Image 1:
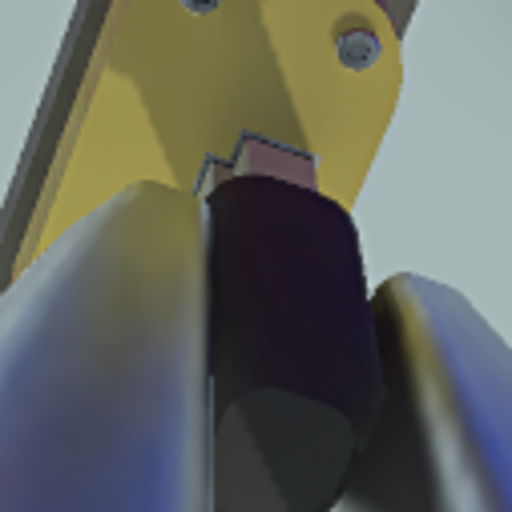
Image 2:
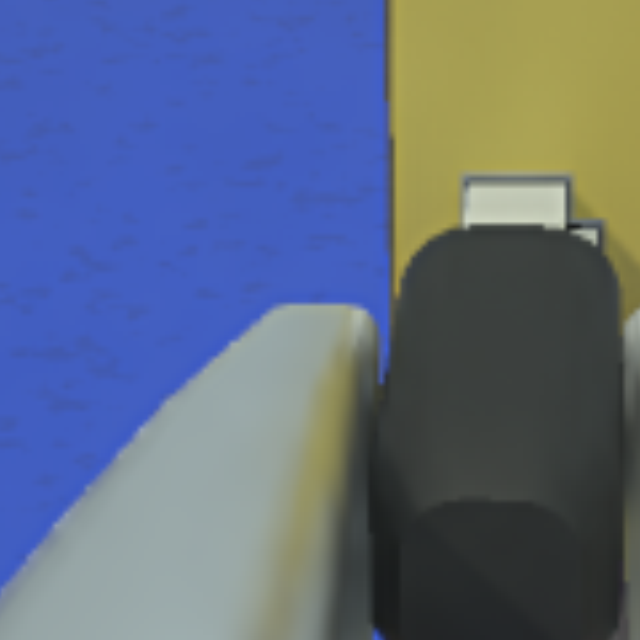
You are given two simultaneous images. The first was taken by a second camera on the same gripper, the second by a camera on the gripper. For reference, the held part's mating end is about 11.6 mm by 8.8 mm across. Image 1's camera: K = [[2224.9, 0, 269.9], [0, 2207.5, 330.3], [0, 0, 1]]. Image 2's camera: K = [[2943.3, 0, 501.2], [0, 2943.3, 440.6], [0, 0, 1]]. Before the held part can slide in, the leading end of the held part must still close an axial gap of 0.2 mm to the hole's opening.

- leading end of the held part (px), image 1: (257, 203)
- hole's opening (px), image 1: (257, 203)
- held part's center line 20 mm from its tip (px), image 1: (263, 293)
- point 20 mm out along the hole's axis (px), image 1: (263, 292)
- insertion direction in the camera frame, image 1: [-0.03, -0.43, 0.90]
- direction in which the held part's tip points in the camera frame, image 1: [-0.03, -0.43, 0.90]
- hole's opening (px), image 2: (517, 259)
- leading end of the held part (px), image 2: (517, 261)
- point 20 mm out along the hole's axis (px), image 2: (507, 375)
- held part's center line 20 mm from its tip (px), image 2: (507, 376)
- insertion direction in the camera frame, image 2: [0.03, -0.42, 0.91]
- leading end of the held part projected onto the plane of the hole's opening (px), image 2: (517, 260)
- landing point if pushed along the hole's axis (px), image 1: (257, 202)
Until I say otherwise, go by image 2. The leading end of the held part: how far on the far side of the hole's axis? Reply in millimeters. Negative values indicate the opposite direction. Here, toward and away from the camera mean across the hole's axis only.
+0.1
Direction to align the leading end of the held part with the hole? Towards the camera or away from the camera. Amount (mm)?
0.1 mm towards
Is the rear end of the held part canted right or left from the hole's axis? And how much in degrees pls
0.1° right
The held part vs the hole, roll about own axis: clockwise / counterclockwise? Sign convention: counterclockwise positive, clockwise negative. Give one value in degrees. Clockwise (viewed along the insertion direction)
0.0
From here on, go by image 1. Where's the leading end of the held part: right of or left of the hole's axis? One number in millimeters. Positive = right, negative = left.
0.0
